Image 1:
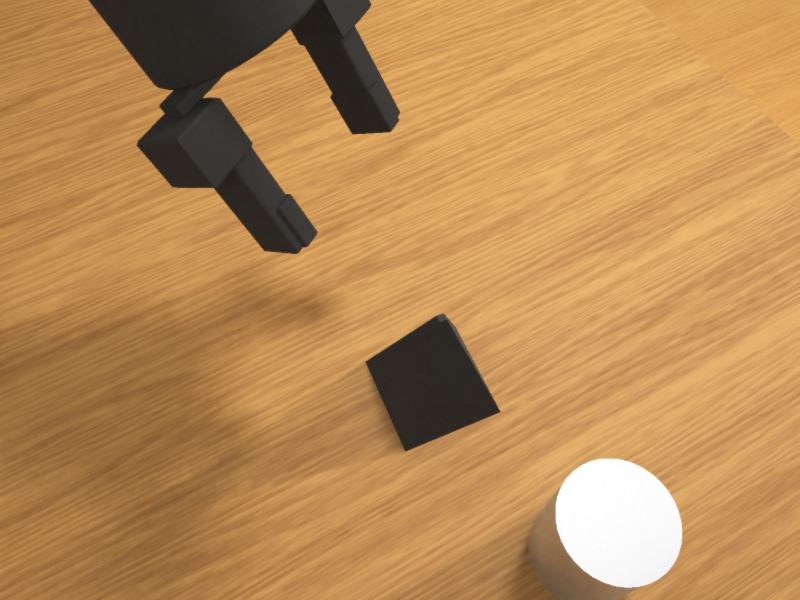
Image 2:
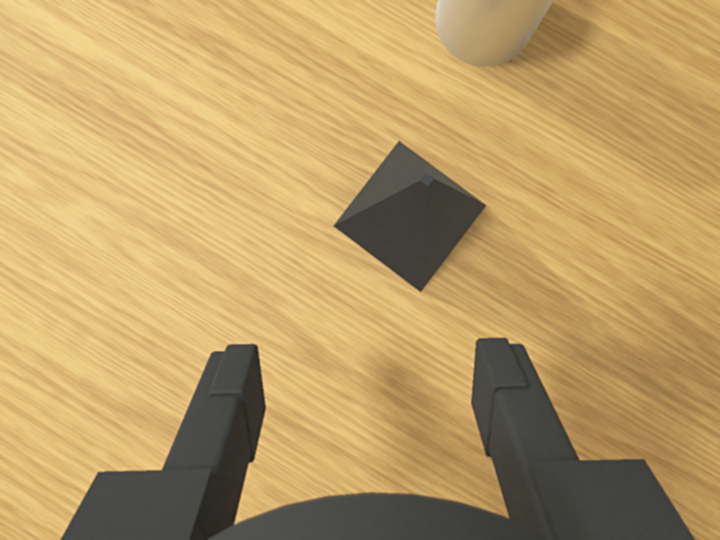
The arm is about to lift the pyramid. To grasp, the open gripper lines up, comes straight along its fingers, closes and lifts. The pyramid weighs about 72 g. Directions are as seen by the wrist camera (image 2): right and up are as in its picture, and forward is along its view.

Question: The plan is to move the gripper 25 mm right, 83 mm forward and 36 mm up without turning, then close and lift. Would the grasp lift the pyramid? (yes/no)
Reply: no

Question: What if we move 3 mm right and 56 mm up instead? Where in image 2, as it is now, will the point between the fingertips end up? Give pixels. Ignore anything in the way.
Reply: [377, 180]

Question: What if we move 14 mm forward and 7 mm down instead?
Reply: [366, 388]
